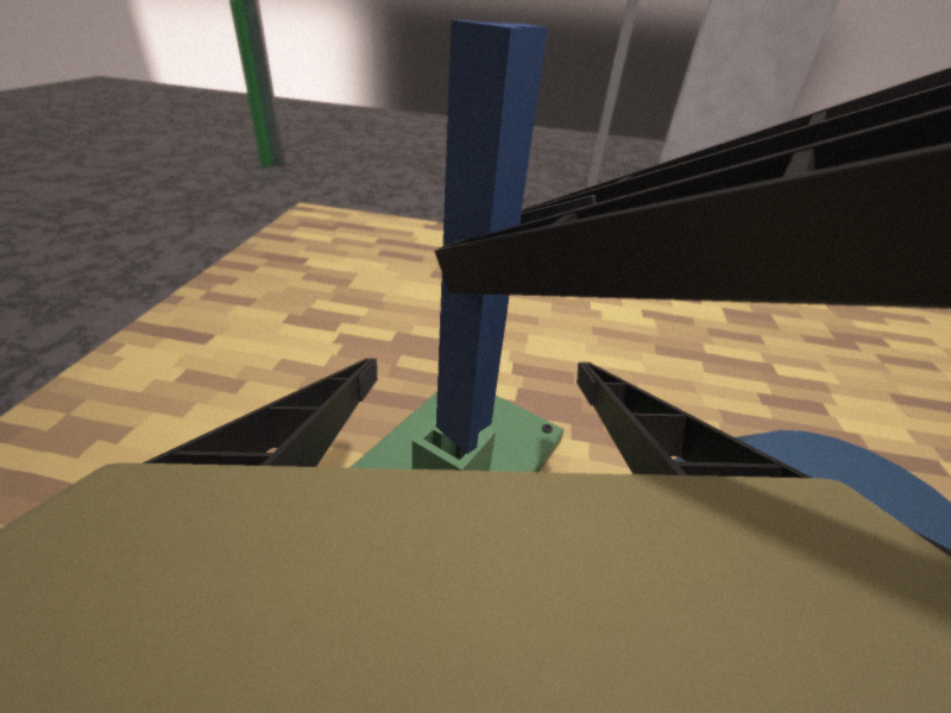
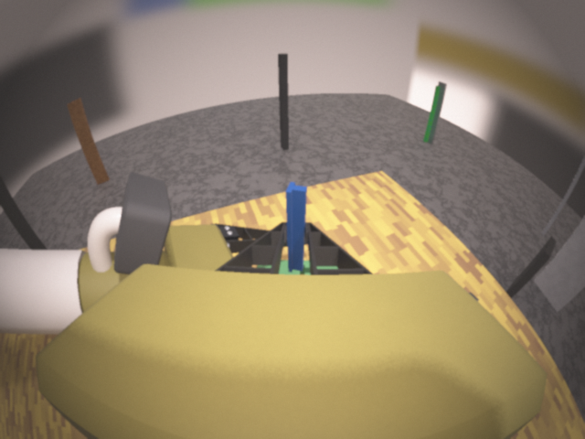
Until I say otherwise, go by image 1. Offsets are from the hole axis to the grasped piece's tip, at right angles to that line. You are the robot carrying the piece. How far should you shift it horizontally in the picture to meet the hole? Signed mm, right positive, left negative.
-3.7 mm
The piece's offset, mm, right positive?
3.7 mm
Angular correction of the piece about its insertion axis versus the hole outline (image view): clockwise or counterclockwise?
counterclockwise
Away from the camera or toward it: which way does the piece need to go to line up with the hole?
away
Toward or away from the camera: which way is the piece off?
Toward the camera
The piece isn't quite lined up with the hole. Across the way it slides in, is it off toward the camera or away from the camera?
toward
